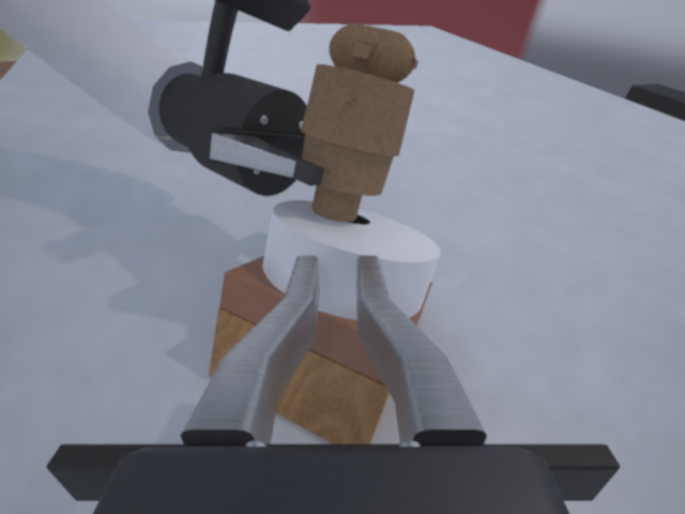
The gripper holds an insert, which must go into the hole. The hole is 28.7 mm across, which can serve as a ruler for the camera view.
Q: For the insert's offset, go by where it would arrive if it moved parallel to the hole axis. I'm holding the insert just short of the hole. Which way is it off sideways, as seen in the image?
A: Left.
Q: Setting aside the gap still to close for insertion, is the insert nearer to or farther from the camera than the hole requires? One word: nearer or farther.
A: nearer
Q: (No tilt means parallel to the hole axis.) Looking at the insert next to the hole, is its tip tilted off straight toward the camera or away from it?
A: Its tip is tilted off away from the camera.
